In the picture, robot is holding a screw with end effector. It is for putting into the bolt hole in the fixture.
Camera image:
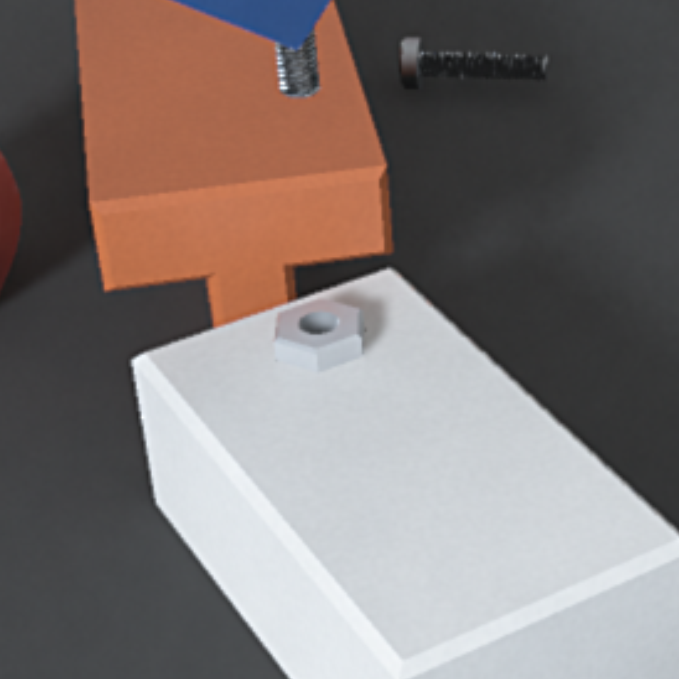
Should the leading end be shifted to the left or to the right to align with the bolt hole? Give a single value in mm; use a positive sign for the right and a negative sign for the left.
-1
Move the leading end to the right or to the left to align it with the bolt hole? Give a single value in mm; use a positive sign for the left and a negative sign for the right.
1
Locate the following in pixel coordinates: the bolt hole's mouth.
(318, 322)
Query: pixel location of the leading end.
(300, 89)
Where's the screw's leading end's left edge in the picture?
(279, 91)
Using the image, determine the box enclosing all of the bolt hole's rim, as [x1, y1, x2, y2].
[298, 311, 339, 334]
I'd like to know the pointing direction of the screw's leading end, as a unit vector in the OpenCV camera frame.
[0.01, 0.81, 0.58]
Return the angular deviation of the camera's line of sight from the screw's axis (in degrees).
62.3 degrees
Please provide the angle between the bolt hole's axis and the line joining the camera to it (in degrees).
56.3 degrees
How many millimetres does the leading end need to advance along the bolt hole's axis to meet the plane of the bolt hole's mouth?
27 mm
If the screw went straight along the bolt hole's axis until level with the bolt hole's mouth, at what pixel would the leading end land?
(323, 321)
